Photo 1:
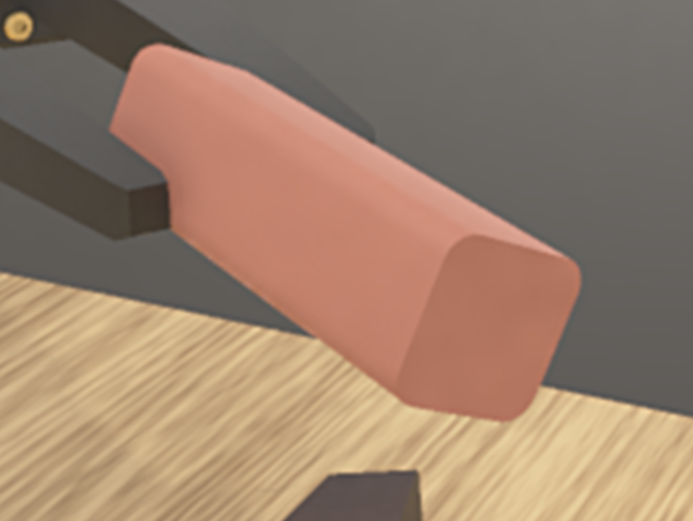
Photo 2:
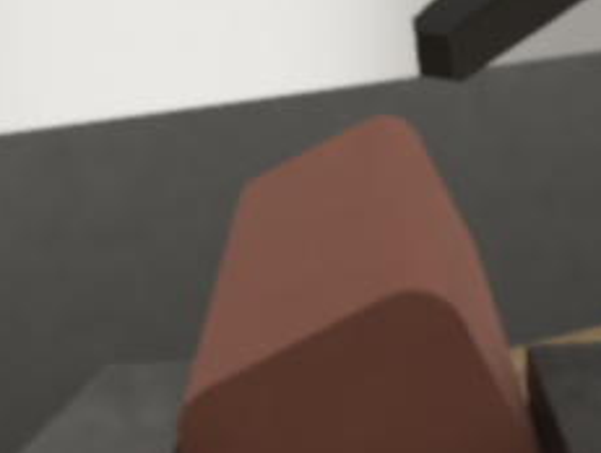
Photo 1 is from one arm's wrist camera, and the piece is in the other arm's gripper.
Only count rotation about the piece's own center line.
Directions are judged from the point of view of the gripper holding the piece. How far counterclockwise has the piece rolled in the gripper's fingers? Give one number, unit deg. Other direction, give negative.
25

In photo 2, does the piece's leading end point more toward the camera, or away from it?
Away

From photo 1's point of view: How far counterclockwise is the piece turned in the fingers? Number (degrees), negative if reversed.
-25
